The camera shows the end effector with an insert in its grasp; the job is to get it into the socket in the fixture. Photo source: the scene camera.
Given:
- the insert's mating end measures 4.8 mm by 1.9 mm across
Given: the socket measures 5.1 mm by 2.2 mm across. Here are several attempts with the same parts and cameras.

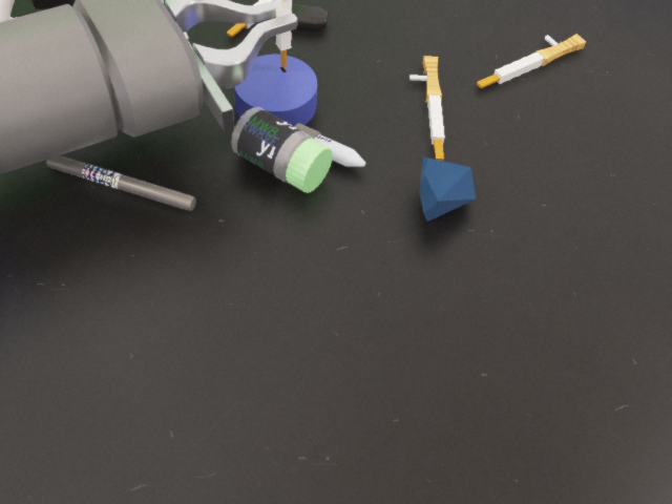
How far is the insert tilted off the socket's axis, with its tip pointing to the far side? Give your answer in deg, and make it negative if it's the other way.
0
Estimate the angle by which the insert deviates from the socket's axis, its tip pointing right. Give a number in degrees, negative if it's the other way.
0
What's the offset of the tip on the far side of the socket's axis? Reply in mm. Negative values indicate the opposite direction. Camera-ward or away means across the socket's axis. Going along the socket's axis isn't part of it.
0.0
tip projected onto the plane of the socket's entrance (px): [283, 69]

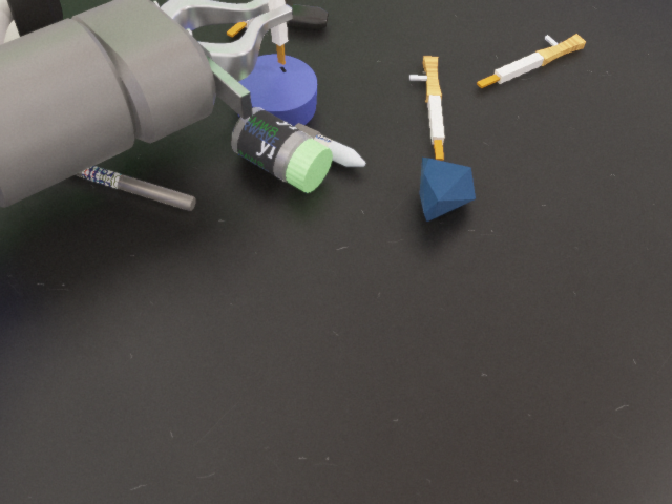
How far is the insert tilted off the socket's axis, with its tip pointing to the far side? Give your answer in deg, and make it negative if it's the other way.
-6
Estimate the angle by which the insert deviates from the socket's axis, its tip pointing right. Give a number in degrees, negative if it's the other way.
4
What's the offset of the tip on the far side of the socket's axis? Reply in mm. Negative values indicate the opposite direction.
-0.4
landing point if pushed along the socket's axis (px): [281, 70]

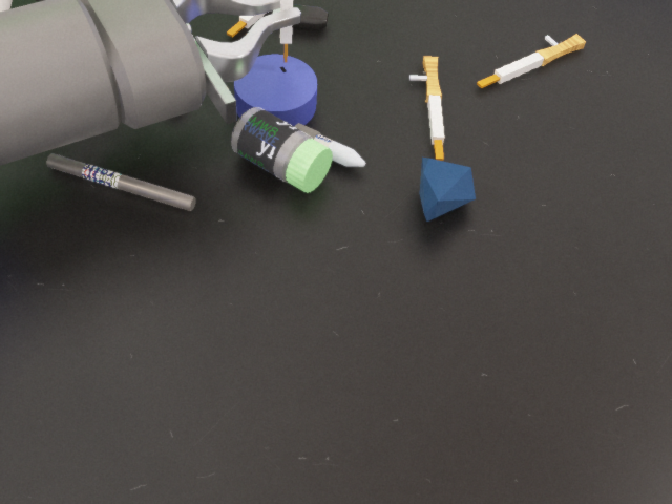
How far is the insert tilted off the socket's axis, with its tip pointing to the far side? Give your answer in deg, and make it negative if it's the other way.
0
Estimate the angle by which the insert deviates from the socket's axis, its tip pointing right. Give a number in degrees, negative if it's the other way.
-1
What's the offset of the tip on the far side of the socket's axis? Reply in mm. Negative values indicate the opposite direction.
0.6
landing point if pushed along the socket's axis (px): [285, 68]

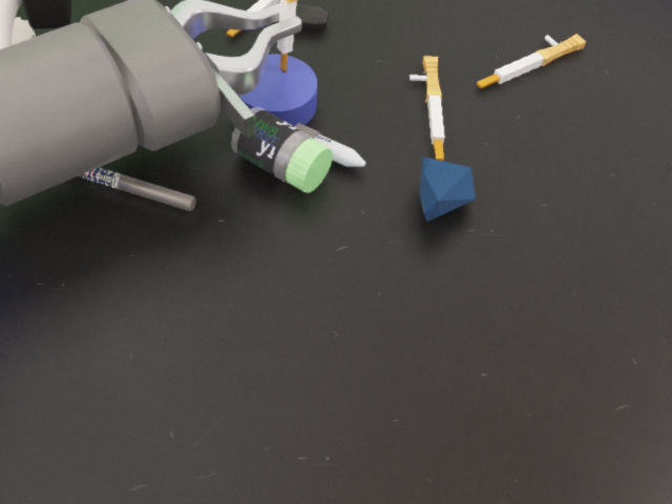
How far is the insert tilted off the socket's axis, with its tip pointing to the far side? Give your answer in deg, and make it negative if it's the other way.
-2
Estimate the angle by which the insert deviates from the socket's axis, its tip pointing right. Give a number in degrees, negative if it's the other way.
-3
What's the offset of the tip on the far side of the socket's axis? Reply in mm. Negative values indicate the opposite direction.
0.1
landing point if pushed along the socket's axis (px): [283, 69]

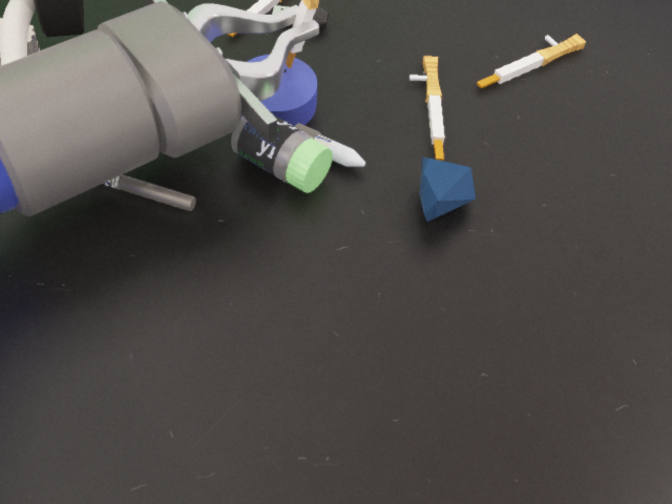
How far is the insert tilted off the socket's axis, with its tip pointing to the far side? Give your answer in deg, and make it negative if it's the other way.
5
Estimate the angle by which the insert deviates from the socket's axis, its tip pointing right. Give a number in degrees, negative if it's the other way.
-13
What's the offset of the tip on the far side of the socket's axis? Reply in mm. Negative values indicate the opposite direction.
1.3
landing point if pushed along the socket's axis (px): [288, 68]
